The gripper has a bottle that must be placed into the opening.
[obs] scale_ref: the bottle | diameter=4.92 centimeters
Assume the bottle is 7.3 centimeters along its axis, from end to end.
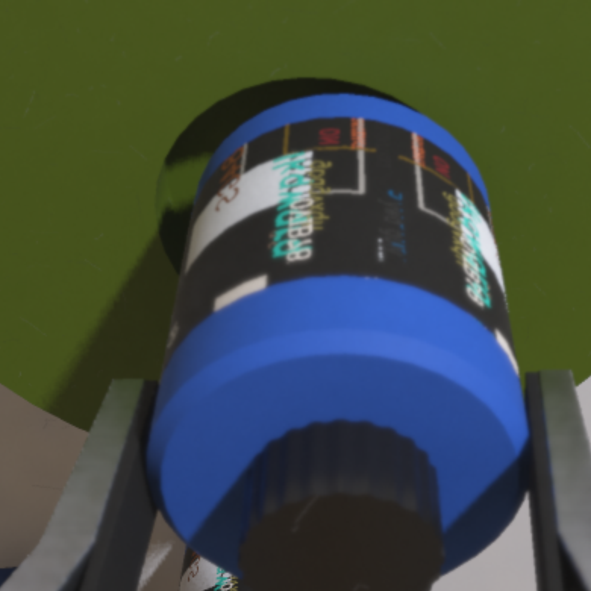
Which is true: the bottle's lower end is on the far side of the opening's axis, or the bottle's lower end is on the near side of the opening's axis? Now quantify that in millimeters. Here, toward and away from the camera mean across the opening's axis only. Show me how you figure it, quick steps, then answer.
Leading end at [343, 221], opening at [318, 223]
Gap along the axis ≈ 2.5 mm
Pushed straight in, it lands at [343, 213]
Its miss has a component of 11.8 px to the near side
Scale that way ≈ 4.88 px/mm
Offset = 11.8 / 4.88 = 2.4 mm
Final answer: 2.4 mm to the near side

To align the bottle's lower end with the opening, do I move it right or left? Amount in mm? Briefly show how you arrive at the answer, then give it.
Leading end at [343, 221], opening at [318, 223]
Gap along the axis ≈ 2.5 mm
Pushed straight in, it lands at [343, 213]
Its miss has a component of 25.3 px right
Scale that way ≈ 5.91 px/mm
Offset = 25.3 / 5.91 = 4.3 mm
Final answer: 4.3 mm left

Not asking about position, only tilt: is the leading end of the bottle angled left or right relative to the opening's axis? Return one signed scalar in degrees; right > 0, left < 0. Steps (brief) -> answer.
Leading end at [343, 221]
50 mm back along its center line: [342, 429]
If it were straight, that would be at [334, 432]
The difference has a component of 7.8 px right
At about 7.45 px/mm, that's 7.8 / 7.45 = 1.0 mm
Its back end leans asin(1.0 / 50) = 1° that way, so its leading end points left
Final answer: -1

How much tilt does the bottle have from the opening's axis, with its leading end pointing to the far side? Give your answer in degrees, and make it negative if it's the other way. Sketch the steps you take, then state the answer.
Leading end at [343, 221]
50 mm back along its center line: [342, 429]
If it were straight, that would be at [334, 432]
The difference has a component of 3.6 px to the near side
At about 5.27 px/mm, that's 3.6 / 5.27 = 0.7 mm
Its back end leans asin(0.7 / 50) = 1° that way, so its leading end points to the far side
Final answer: 1
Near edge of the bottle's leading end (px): [351, 100]
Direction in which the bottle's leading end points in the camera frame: [-0.07, -0.65, 0.76]
